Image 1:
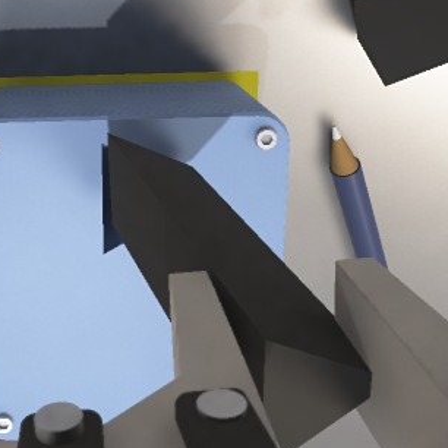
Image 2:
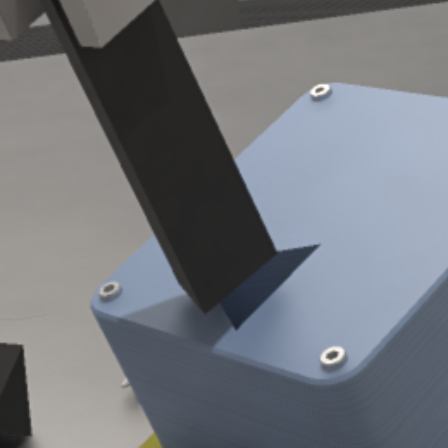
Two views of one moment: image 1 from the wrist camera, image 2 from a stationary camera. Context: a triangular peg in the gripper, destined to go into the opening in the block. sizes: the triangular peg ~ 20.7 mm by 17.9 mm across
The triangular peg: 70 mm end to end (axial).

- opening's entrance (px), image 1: [136, 199]
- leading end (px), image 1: [137, 175]
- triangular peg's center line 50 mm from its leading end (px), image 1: [238, 308]
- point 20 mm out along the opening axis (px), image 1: [146, 233]
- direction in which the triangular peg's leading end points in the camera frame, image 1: [-0.22, -0.38, 0.90]
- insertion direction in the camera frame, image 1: [-0.01, -0.28, 0.96]
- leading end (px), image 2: [220, 283]
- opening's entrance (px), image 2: [251, 278]
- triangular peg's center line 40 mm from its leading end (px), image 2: [126, 89]
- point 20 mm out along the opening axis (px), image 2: [213, 193]
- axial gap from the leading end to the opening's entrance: 4.4 mm
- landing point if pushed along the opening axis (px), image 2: [228, 302]
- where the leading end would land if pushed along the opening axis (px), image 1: [135, 169]

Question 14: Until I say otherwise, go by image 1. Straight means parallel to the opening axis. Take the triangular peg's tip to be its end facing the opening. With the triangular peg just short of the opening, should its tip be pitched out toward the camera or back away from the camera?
Back away from the camera

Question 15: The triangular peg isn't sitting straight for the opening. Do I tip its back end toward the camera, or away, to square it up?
Toward

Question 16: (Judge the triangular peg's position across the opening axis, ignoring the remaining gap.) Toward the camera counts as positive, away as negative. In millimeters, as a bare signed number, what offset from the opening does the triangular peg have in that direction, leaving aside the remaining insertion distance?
6.5

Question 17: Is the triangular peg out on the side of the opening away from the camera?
No

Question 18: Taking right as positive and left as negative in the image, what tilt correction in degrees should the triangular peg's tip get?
10°

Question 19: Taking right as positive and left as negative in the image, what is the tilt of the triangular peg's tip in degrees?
-10°

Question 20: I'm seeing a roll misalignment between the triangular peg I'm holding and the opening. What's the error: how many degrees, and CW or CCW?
3° CCW

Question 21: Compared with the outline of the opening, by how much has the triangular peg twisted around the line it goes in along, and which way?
Anticlockwise, 3°.

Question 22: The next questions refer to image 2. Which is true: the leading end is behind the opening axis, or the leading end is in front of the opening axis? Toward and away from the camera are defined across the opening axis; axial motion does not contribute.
in front

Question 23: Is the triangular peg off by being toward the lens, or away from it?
Toward the lens, 3.8 mm.
